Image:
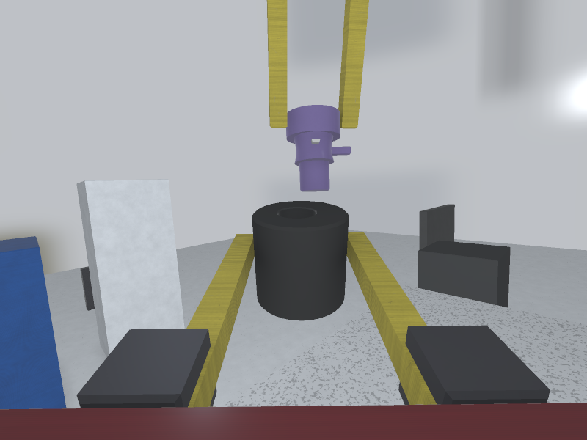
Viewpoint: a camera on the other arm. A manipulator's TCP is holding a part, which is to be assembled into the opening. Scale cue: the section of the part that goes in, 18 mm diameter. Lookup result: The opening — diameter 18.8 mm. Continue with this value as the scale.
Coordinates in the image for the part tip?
(315, 190)
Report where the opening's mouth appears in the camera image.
(296, 212)
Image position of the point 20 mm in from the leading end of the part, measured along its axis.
(313, 157)
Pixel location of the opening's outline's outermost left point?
(278, 212)
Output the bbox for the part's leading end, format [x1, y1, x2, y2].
[301, 189, 329, 191]
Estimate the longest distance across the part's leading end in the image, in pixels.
28
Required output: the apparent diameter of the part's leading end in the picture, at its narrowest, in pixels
2
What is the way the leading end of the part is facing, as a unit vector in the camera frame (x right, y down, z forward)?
[0.04, 1.00, 0.03]
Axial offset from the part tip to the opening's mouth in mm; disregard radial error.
3.7 mm
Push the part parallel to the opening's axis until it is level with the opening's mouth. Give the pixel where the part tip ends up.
(314, 196)
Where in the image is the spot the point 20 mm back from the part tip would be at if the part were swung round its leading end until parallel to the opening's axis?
(315, 157)
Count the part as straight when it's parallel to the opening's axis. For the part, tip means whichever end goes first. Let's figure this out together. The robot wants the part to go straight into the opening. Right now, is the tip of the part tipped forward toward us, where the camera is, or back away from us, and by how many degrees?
Forward toward us, 16.4 degrees.
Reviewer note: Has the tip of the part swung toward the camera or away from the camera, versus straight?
The tip has swung 16.4° toward the camera.
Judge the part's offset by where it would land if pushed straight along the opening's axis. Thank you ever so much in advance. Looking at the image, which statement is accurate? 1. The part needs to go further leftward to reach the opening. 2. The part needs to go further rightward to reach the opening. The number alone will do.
1
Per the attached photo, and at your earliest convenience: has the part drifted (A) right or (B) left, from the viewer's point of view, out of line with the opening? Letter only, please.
A
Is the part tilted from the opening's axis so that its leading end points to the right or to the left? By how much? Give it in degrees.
2.1° right
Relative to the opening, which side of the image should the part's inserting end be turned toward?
Left
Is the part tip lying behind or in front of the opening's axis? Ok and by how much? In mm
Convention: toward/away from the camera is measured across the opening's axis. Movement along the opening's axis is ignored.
33.1 mm behind
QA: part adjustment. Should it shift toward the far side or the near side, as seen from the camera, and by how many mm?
Near side, 33.1 mm
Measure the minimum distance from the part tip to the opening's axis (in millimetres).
34.5
